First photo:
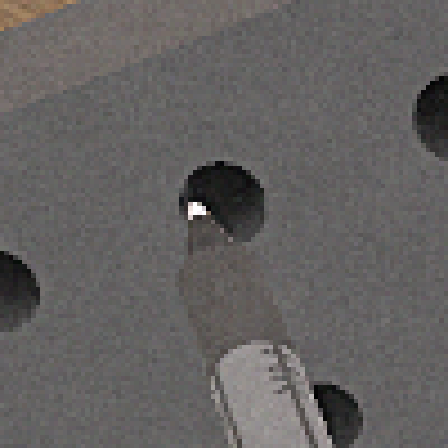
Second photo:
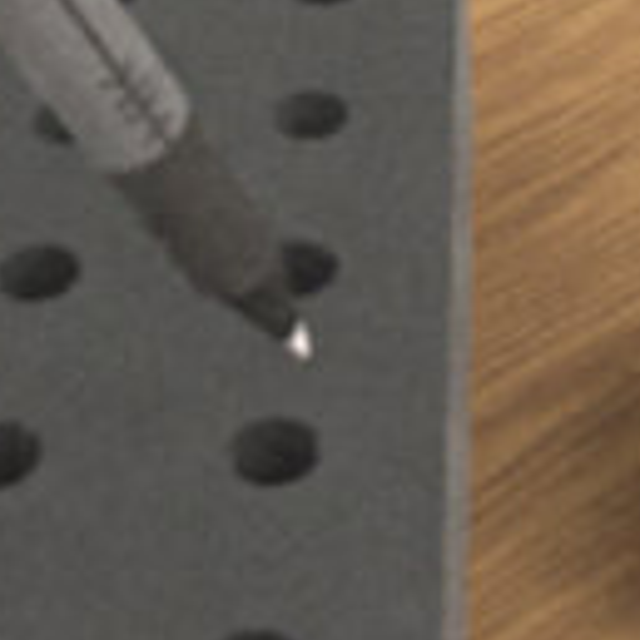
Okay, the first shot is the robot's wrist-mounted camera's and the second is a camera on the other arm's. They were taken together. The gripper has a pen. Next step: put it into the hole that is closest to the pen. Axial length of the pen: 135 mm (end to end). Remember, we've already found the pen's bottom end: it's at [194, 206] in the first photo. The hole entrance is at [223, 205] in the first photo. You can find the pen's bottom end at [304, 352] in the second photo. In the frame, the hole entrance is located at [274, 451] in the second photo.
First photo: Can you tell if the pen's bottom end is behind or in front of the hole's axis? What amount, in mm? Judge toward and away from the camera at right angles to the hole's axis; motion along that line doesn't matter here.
in front, 3.3 mm
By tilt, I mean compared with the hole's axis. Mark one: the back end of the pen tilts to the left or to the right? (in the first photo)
right
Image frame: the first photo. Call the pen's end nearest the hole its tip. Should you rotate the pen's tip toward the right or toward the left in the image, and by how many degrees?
Toward the right, 17°
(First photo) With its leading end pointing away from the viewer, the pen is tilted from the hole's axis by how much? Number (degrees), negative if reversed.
-14
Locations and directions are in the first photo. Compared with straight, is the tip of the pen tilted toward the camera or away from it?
The tip is tilted 14° toward the camera.
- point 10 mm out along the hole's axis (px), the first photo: [220, 234]
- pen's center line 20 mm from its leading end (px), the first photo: [235, 320]
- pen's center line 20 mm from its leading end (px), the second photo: [197, 208]
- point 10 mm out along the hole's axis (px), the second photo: [261, 377]
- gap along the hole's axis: 12.3 mm
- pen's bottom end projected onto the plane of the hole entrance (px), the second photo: [318, 444]
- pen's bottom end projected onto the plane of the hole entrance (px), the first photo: [200, 171]
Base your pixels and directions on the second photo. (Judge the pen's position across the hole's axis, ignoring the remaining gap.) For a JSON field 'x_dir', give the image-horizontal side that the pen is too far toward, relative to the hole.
right
